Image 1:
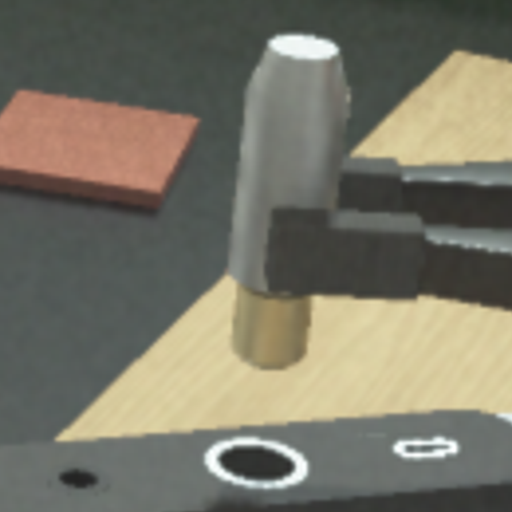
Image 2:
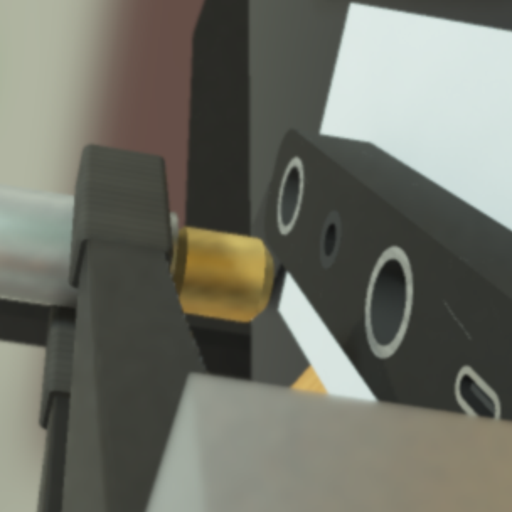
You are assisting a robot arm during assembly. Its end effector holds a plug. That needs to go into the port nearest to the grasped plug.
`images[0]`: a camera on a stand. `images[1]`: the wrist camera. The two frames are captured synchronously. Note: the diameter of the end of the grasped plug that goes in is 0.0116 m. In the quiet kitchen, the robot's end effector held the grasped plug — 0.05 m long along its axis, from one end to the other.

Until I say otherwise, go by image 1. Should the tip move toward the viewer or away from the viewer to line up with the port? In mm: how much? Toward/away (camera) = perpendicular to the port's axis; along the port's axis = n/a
Away, 0.1 mm
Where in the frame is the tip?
(267, 359)
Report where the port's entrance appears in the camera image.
(256, 463)
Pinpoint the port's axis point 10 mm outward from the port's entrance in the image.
(263, 404)
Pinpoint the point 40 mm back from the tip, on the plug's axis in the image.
(296, 110)
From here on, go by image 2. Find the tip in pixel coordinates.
(264, 282)
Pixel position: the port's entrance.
(387, 302)
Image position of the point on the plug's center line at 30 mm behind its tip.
(50, 247)
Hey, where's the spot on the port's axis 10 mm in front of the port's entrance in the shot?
(318, 291)
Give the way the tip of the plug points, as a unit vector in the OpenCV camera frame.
[0.98, 0.16, 0.07]
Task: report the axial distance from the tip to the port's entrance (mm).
17.7 mm
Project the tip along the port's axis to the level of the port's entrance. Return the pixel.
(387, 301)
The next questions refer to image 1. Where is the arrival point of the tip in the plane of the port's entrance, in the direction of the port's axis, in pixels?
(254, 463)
